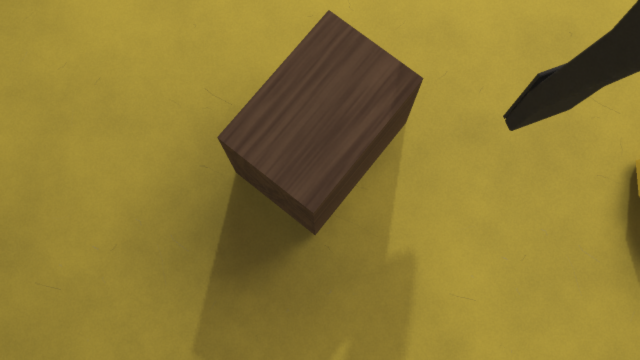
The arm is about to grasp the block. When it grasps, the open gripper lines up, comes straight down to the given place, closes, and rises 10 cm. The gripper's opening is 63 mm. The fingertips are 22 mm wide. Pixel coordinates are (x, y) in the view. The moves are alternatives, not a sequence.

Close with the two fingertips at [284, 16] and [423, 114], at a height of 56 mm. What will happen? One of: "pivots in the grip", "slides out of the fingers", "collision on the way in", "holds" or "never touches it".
never touches it

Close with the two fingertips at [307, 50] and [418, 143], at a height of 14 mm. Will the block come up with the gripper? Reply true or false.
true

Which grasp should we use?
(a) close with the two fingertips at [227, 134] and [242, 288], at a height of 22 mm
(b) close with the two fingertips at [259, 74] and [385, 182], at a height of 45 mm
(b)

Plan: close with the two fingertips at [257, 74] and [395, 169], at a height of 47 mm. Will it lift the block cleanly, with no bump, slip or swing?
Yes

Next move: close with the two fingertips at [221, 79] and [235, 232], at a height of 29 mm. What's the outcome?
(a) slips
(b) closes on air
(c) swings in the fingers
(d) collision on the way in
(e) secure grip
a

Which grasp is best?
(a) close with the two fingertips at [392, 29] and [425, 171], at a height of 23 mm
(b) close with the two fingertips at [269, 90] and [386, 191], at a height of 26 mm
(b)

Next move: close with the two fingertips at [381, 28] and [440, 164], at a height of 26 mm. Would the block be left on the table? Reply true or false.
true

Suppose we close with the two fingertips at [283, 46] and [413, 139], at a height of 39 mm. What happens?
It's held firmly, and lifts cleanly.

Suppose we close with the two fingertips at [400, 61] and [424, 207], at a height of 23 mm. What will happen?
It slips out as the fingers close.

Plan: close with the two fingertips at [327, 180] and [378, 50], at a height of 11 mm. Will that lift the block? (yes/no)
no
